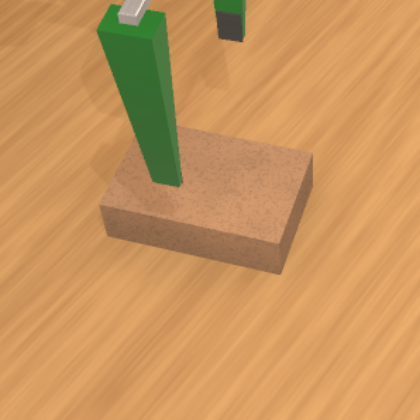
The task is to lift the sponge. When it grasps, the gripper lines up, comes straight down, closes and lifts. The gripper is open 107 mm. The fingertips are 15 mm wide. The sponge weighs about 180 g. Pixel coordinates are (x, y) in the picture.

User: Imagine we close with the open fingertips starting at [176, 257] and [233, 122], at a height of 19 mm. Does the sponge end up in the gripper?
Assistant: Yes
